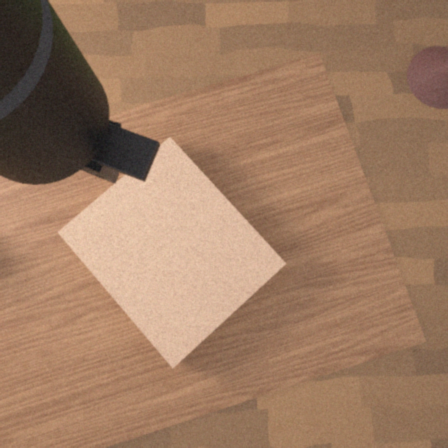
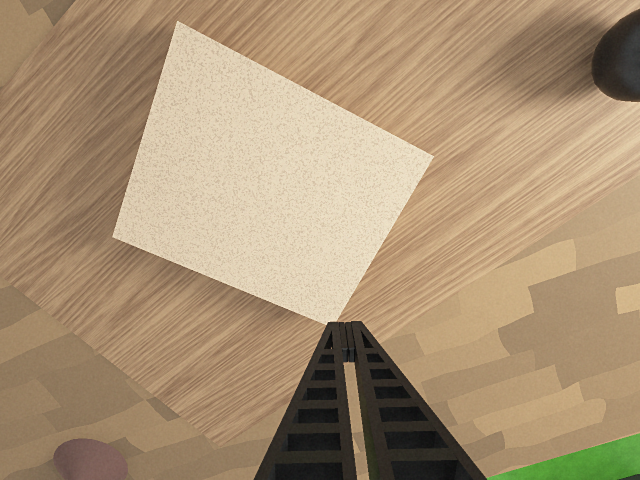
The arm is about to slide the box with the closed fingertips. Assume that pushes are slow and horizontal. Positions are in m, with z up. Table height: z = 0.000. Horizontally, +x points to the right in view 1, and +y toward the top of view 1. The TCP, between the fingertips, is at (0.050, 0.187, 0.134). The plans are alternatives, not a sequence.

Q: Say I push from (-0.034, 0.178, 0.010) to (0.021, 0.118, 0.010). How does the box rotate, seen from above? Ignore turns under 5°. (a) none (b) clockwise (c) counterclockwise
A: c

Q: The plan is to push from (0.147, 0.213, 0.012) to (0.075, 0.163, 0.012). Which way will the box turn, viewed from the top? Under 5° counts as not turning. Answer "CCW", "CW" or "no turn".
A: CCW

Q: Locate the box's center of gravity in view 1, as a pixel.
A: (173, 248)

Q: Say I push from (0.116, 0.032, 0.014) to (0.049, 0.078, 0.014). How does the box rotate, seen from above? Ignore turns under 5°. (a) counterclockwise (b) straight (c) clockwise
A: c

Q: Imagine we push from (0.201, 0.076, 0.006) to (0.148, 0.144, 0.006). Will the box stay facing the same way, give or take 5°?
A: No

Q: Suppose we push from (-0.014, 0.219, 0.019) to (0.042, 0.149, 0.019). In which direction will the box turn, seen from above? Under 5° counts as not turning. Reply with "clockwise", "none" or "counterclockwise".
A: counterclockwise

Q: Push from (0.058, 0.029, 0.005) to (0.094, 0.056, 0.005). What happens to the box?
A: It slides, and turns counterclockwise by about 10° (seen from above).

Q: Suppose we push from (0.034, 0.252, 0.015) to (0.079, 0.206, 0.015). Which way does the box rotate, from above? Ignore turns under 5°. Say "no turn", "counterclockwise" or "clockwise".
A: clockwise

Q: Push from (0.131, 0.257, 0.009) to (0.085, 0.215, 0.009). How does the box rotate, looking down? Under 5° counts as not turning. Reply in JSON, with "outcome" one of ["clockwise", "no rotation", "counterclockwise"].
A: {"outcome": "counterclockwise"}

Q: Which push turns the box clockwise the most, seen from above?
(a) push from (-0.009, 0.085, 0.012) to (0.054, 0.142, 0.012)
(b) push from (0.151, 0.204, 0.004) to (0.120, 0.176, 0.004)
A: (a)
